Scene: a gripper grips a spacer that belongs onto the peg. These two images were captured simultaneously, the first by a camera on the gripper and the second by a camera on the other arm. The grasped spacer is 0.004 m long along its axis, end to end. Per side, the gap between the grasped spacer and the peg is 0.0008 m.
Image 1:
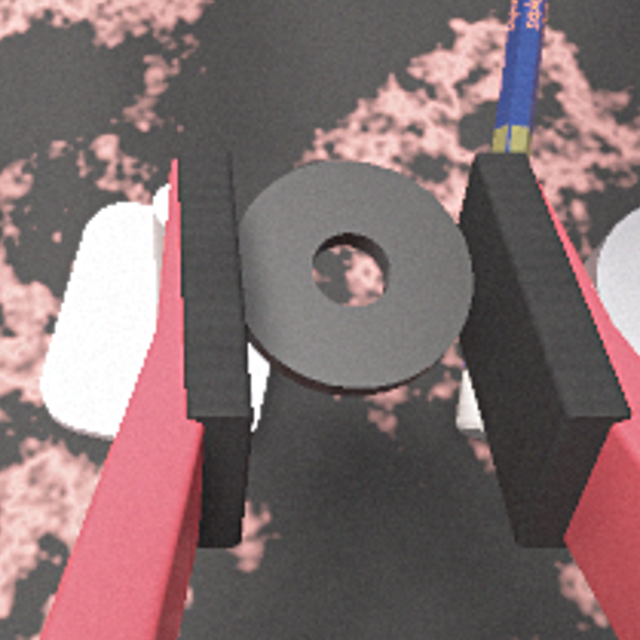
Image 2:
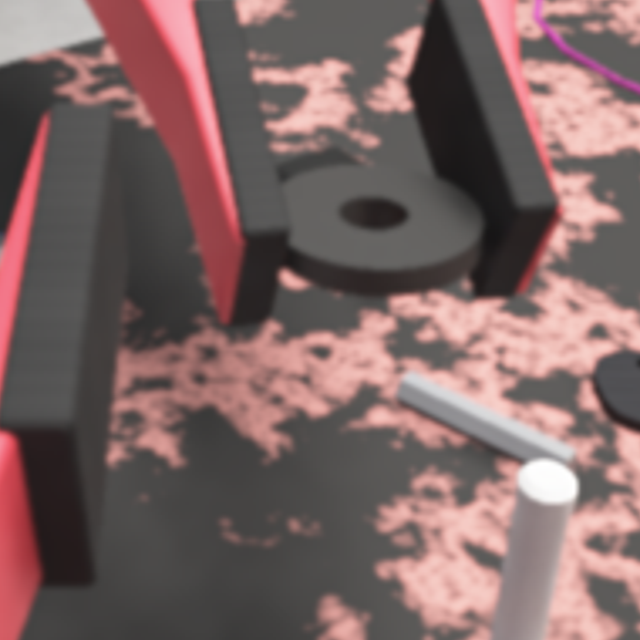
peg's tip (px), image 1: (178, 202)
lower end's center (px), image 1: (345, 282)
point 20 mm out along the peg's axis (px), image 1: (181, 135)
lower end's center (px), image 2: (371, 242)
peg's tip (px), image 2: (548, 475)
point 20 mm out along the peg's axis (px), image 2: (572, 349)
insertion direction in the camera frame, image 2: [-0.04, 0.86, 0.50]
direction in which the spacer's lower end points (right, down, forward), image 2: [-0.02, 0.88, 0.47]
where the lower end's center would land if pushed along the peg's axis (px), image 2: (357, 385)
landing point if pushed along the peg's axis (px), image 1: (319, 345)

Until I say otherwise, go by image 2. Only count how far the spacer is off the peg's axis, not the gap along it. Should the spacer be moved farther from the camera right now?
No

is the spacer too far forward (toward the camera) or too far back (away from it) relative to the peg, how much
too far back, 12 mm

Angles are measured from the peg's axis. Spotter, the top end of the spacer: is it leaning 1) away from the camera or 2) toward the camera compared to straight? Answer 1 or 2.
1

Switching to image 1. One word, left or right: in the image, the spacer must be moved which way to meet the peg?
left

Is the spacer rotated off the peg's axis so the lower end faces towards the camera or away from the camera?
away

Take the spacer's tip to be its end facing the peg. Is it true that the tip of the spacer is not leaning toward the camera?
Yes
